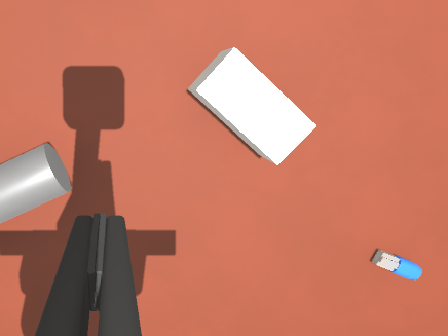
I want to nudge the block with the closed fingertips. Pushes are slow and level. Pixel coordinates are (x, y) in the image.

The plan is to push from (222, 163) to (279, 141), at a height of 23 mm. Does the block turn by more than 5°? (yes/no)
yes
